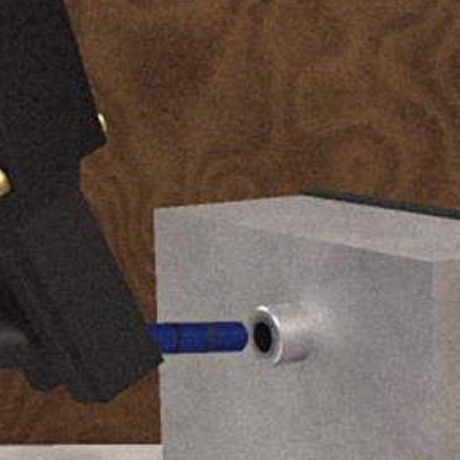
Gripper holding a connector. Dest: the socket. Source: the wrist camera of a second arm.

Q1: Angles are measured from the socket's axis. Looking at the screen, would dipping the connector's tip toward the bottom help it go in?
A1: No
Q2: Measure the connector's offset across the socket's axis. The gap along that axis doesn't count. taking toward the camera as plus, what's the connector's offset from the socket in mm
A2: -3.3 mm
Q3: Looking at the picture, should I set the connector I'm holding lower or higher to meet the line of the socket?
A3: lower
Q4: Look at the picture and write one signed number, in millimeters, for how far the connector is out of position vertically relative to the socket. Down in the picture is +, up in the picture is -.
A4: -0.8 mm
